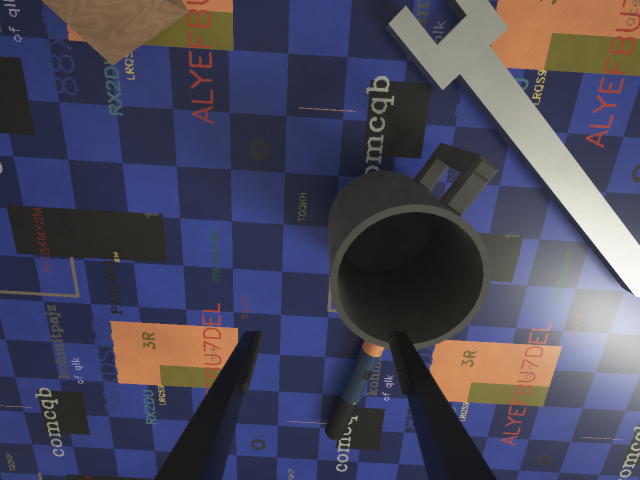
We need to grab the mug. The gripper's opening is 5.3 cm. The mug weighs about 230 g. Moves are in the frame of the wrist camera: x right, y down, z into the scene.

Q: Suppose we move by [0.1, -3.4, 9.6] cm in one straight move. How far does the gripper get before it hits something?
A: All the way

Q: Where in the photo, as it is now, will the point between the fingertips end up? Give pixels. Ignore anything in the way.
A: [324, 249]

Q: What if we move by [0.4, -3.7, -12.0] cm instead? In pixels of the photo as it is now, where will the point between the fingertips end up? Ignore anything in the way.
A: [378, 266]

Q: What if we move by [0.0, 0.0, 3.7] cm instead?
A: [323, 317]

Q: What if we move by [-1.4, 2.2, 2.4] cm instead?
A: [294, 369]

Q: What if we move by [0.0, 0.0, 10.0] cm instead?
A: [322, 298]
